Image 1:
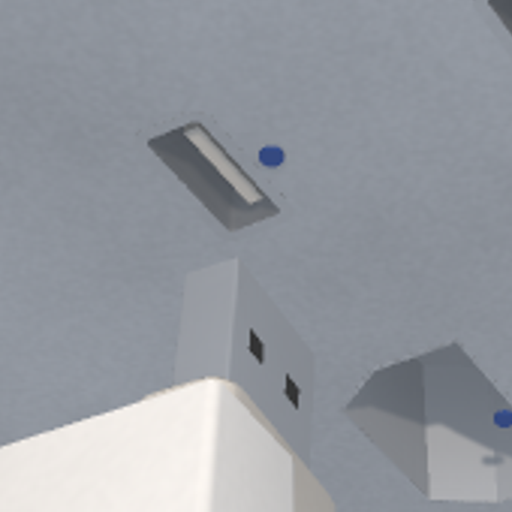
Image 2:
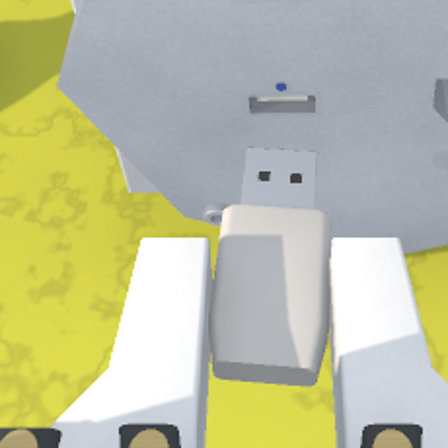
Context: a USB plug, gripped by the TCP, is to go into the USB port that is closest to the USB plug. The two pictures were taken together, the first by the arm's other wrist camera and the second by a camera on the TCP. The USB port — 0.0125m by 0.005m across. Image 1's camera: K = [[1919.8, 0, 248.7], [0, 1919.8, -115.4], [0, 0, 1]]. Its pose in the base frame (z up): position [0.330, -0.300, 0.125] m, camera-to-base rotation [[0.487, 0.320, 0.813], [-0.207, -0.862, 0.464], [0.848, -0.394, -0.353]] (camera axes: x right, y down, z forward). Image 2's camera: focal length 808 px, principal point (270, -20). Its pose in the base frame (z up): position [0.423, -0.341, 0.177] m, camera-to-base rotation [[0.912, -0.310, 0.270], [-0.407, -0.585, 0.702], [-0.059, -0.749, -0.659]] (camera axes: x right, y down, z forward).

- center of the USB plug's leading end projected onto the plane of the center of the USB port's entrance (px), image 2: (284, 92)
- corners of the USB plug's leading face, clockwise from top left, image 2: (247, 146), (318, 150), (317, 166), (247, 161)
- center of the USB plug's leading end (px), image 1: (251, 314)

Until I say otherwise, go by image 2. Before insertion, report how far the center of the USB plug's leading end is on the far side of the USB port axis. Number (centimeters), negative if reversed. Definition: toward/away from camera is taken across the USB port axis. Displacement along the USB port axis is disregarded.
-0.36

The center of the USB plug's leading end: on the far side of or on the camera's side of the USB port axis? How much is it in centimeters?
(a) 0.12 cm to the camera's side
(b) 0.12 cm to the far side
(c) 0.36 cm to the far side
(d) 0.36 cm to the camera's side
d
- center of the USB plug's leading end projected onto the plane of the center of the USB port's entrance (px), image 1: (255, 165)
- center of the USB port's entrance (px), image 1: (214, 177)
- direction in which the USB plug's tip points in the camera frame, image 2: [0.08, -0.67, 0.73]

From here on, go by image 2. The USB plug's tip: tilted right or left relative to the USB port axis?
right

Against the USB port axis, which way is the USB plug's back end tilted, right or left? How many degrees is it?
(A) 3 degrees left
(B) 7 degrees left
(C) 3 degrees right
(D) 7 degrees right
A
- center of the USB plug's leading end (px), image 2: (282, 156)
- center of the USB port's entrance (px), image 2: (282, 104)
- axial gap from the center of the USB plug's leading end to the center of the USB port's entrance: 1.44 cm
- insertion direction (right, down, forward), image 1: [0.03, -0.64, 0.77]

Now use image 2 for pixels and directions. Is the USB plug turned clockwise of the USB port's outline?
Yes.

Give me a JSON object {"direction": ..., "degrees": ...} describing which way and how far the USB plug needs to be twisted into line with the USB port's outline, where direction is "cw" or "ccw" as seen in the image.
{"direction": "ccw", "degrees": 3}

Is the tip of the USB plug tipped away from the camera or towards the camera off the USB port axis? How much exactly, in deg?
1 degree towards
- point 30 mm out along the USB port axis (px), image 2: (278, 250)
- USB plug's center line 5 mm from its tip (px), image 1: (246, 369)

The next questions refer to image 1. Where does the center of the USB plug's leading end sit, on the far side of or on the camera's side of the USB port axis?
camera's side
